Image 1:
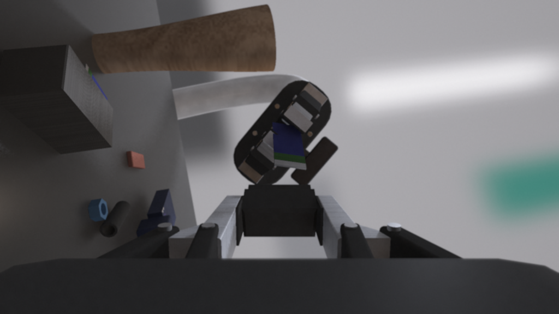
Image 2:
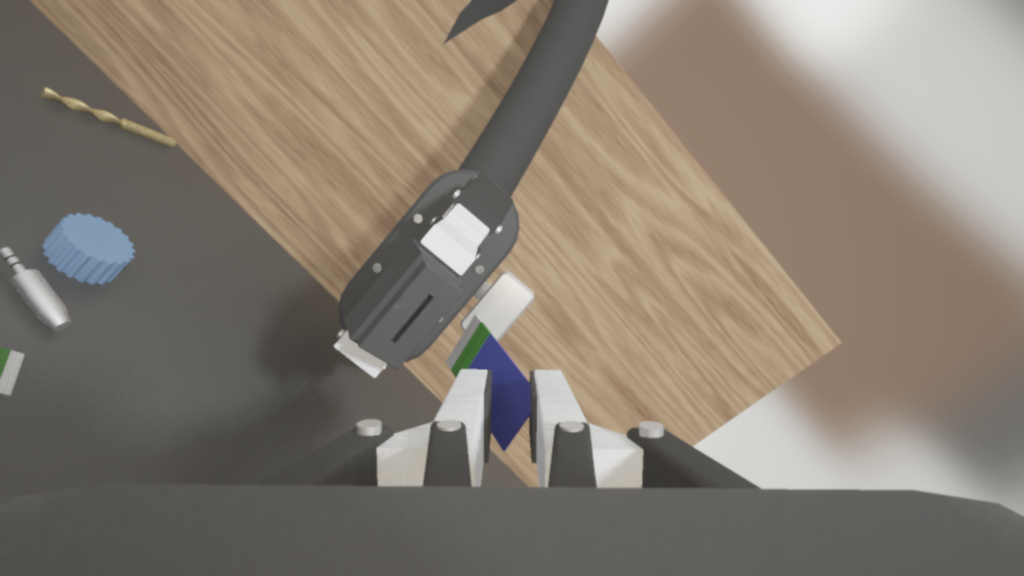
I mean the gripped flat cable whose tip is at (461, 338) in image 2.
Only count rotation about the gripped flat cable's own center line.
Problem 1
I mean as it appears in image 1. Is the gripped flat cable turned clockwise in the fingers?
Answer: No
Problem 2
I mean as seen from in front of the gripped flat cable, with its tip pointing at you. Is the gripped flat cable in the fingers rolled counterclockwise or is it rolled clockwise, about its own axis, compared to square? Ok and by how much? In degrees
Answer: 36° counterclockwise
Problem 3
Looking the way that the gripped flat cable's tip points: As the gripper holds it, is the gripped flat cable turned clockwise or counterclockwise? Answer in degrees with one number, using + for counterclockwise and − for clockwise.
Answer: -36
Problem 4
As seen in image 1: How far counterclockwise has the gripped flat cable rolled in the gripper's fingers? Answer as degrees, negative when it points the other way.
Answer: 36
